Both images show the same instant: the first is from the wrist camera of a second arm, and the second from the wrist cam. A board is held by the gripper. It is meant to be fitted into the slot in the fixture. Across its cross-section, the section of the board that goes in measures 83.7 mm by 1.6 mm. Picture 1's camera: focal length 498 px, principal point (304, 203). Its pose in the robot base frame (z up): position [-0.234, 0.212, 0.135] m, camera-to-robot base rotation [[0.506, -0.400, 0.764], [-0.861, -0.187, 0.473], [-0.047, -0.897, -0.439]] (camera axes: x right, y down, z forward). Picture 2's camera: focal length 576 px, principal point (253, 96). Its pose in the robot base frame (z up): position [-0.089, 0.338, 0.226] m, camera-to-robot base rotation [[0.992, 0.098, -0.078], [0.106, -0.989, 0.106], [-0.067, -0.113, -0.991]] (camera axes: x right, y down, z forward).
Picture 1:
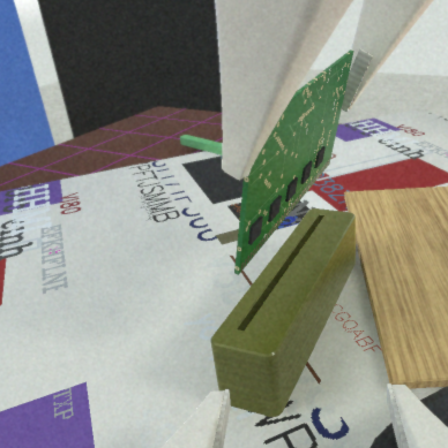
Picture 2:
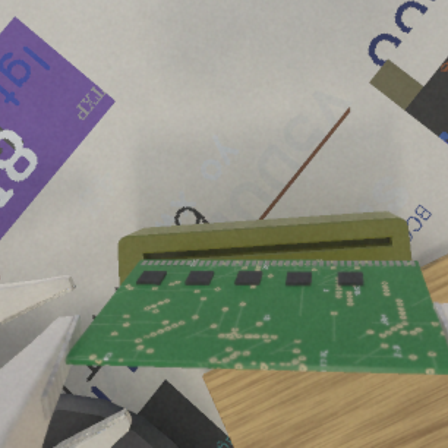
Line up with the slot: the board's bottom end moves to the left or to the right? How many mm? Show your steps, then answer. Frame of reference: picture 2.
Leading end at (274, 262), slot at (265, 249)
Gap along the axis ≈ 21.6 mm
Pushed straight in, it lands at (276, 251)
Its miss has a component of 10.4 px to the right
Scale that way ≈ 2.95 px/mm
Offset = 10.4 / 2.95 = 3.5 mm
Answer: left, 3.5 mm
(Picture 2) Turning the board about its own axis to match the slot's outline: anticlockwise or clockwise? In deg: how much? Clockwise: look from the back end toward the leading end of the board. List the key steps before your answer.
Across its leading end, its midline runs from (146, 262) to (410, 262)
Matched to the slot, that would run from (147, 267) to (410, 257)
So it's rolled about 2° clockwise
Answer: anticlockwise, 2°
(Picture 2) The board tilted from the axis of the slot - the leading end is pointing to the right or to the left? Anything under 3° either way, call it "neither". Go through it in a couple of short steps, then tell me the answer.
Leading end at (274, 262)
50 mm back along its center line: (252, 359)
If it were straight, that would be at (267, 302)
The difference has a component of 15.5 px to the left
At about 4.64 px/mm, that's 15.5 / 4.64 = 3.3 mm
Its back end leans asin(3.3 / 50) = 4° that way, so its leading end points to the right
Answer: right
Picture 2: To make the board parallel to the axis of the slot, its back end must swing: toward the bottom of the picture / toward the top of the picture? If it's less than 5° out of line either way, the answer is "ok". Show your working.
Leading end at (274, 262)
50 mm back along its center line: (252, 359)
If it were straight, that would be at (267, 302)
The difference has a component of 59.8 px toward the bottom of the picture
At about 4.83 px/mm, that's 59.8 / 4.83 = 12.4 mm
Its back end leans asin(12.4 / 50) = 14° that way, so its leading end points toward the top of the picture
Answer: up
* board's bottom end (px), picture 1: (289, 209)
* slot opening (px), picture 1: (288, 261)
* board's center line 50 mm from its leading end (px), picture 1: (310, 88)
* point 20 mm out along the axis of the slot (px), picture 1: (284, 217)
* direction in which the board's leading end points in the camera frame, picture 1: [-0.15, 0.80, 0.57]
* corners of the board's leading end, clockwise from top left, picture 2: (146, 259), (410, 260), (410, 265), (146, 264)
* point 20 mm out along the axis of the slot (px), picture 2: (263, 259)
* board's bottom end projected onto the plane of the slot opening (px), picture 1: (293, 257)
